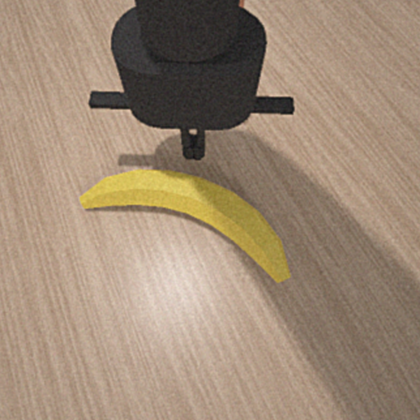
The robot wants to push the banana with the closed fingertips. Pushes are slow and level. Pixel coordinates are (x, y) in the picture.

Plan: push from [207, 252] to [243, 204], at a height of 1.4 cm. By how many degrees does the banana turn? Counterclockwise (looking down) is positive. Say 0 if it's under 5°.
27

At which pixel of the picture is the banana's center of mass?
[191, 205]

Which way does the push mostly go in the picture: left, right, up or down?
up
